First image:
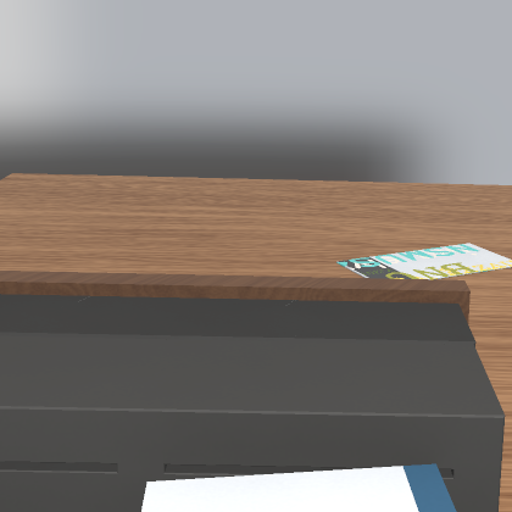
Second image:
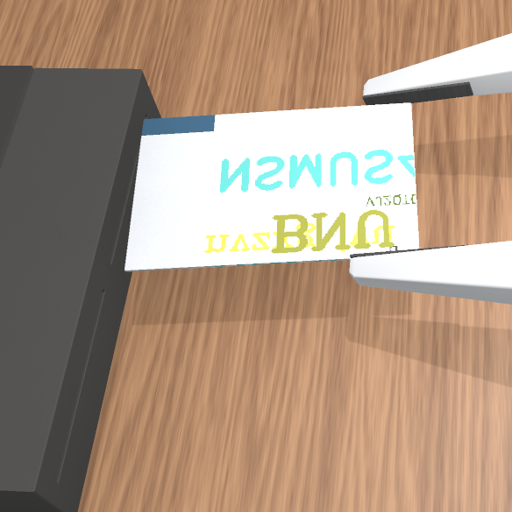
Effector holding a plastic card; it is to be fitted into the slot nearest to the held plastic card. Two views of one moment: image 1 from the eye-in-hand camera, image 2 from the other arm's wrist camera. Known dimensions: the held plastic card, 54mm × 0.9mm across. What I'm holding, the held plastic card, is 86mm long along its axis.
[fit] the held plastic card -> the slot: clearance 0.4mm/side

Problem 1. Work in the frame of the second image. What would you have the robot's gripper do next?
Tilt the plastic card's tail end 4° toward the bottom of the picture, pivoting on its tip. Twist it 2° clockwise, as seen from its tail end. Shift the plastic card 2.1 mm toward the top of the picture and 2.2 mm to the far side. Then push it straight in.

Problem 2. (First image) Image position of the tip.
(293, 474)

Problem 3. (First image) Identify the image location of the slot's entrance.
(309, 471)

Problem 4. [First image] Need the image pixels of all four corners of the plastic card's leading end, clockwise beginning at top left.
(154, 480), (428, 463), (428, 468), (155, 485)

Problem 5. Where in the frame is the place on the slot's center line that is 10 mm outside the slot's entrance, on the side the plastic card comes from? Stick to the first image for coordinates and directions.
(308, 500)

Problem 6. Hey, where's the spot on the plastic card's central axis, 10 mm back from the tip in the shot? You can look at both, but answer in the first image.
(296, 502)

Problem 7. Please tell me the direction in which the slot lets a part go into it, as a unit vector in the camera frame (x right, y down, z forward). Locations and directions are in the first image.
[-0.01, -0.20, 0.98]

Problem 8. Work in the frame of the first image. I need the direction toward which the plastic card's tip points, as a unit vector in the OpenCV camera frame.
[-0.09, -0.19, 0.98]

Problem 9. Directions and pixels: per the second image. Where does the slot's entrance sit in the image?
(129, 185)

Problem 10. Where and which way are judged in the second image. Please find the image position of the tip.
(134, 192)

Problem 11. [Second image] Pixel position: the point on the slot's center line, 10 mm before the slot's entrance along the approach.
(161, 185)

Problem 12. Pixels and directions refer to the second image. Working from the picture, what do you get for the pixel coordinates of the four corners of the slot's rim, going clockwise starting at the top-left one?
(145, 115), (147, 118), (111, 262), (110, 259)

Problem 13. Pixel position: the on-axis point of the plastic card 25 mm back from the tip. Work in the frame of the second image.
(215, 187)

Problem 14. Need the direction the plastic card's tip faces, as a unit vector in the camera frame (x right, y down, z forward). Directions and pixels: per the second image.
[-1.00, 0.06, 0.05]

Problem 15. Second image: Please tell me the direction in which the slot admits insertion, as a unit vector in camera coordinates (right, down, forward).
[-1.00, -0.02, 0.08]

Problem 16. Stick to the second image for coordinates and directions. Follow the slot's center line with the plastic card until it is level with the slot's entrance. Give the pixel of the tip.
(127, 191)

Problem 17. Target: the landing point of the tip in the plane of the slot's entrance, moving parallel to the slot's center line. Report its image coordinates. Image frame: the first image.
(293, 468)
